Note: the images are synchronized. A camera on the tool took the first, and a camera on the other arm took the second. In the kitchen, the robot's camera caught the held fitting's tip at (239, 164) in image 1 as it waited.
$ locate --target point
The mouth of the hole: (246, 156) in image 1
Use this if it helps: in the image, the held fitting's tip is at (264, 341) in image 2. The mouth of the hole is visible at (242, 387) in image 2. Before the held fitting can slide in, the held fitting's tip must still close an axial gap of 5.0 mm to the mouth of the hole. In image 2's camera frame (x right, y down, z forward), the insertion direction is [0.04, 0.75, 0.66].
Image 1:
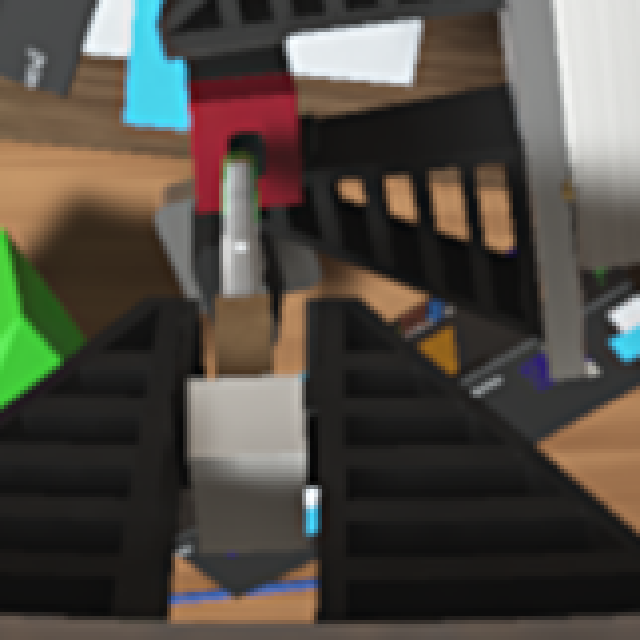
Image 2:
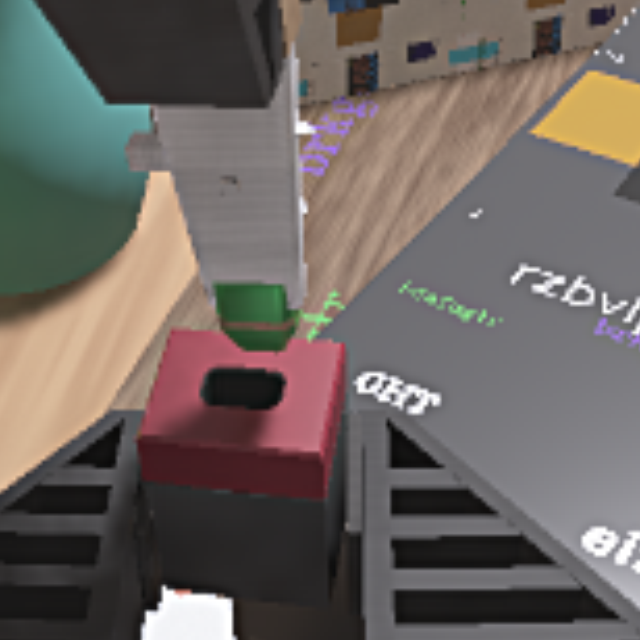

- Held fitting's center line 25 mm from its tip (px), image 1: (243, 300)
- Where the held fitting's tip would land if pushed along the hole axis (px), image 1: (236, 143)

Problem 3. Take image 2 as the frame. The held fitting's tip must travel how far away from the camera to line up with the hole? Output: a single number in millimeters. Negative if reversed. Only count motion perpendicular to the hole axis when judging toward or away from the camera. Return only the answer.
-0.7

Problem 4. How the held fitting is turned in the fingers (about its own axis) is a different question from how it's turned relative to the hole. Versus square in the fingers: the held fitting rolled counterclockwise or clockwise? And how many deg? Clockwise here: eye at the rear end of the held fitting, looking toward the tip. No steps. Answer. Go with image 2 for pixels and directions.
0.3 deg clockwise

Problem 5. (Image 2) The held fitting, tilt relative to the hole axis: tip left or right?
Right
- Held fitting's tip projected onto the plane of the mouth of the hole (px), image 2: (267, 380)
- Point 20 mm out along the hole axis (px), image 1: (259, 247)
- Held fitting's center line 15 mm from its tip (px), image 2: (241, 206)
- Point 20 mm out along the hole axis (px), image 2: (226, 221)
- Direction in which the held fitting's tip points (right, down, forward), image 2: [0.11, 0.79, 0.60]

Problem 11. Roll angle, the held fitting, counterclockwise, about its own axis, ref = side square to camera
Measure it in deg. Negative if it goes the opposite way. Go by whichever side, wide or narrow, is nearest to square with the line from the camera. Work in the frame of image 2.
-18.1

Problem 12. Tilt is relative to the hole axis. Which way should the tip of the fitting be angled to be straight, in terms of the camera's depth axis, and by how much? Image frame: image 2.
Away from the camera, 4.5°

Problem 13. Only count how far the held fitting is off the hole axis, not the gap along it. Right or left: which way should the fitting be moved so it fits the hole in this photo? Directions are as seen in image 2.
left

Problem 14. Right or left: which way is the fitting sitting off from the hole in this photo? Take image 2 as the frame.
right
